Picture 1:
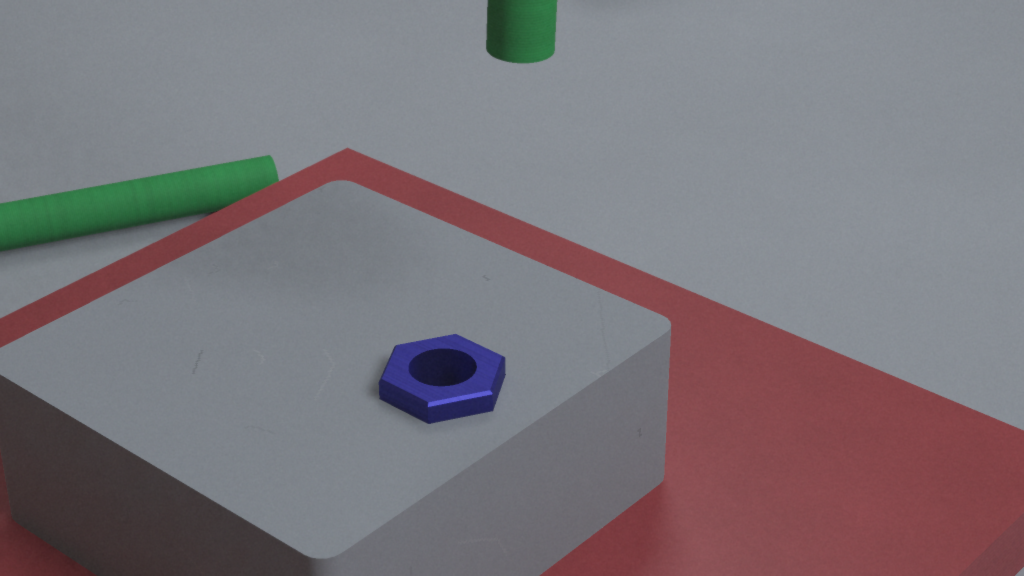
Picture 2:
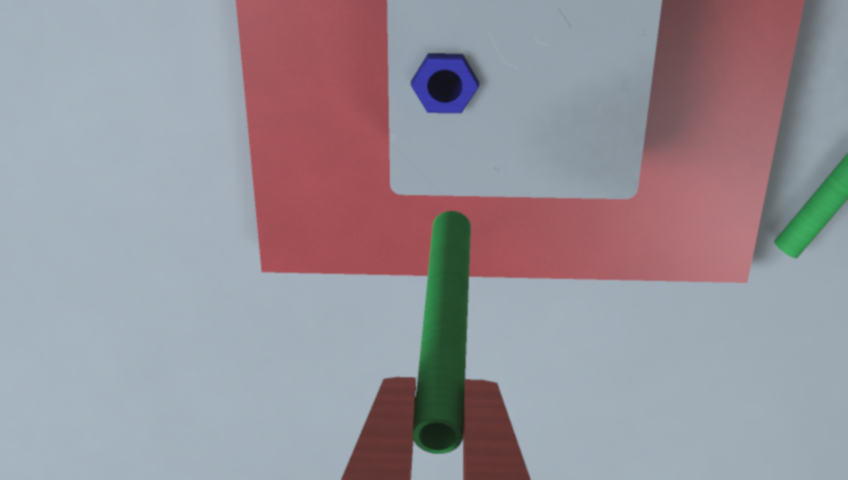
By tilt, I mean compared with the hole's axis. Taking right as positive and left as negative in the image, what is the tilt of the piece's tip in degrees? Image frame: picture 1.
-2.2°
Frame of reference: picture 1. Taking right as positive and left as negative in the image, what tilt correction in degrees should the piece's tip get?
2.2°
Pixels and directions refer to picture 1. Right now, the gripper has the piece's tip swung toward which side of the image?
Left
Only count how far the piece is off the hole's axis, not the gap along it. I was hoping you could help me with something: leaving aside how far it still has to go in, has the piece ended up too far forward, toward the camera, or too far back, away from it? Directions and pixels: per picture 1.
back
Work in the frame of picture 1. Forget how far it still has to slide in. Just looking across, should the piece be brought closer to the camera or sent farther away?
closer
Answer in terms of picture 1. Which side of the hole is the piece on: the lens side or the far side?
the far side
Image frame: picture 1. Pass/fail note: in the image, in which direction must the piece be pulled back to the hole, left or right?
Left
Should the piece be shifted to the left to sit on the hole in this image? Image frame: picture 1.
Yes
